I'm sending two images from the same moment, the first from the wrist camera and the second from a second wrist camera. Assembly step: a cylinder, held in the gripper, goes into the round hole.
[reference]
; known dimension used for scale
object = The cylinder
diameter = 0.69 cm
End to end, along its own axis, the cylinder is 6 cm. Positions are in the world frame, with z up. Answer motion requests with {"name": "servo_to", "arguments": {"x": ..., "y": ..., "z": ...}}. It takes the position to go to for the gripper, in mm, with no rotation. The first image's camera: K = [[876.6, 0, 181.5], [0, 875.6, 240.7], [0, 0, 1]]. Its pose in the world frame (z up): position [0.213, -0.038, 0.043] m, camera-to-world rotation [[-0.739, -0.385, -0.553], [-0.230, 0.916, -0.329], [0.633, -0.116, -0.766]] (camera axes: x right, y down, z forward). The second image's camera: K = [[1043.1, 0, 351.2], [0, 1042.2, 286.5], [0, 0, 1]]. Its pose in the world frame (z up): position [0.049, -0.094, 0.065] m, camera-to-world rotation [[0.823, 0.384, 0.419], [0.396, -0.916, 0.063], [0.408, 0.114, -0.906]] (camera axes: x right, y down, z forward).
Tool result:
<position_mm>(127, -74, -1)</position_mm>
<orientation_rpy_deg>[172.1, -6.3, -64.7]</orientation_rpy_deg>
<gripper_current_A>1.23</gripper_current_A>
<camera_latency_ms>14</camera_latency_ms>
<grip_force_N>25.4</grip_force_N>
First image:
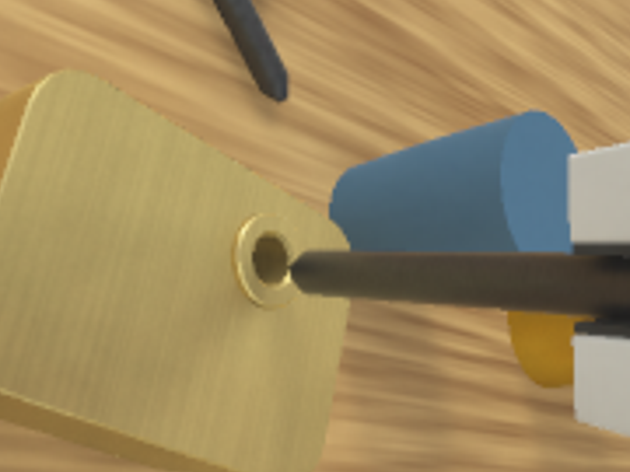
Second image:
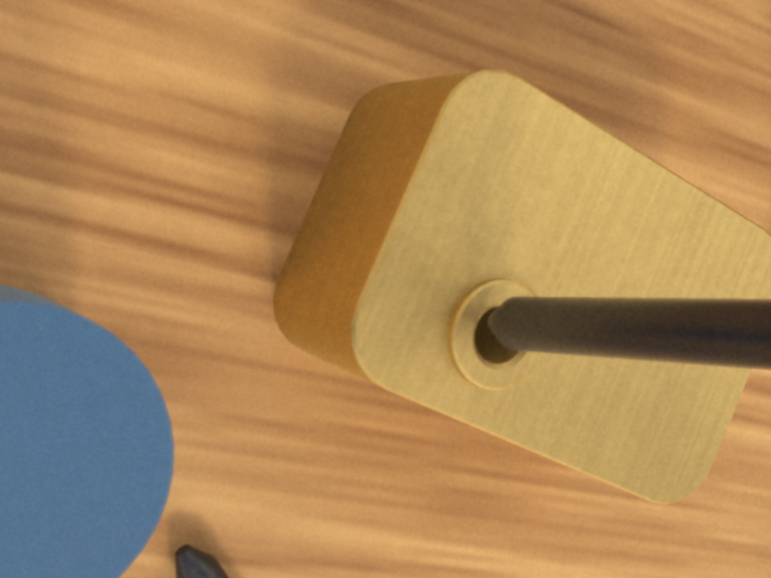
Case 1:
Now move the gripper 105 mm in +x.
{"name": "servo_to", "arguments": {"x": 232, "y": -74, "z": -1}}
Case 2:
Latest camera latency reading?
14 ms
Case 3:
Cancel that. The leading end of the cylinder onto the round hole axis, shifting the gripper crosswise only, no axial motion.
{"name": "servo_to", "arguments": {"x": 130, "y": -75, "z": -1}}
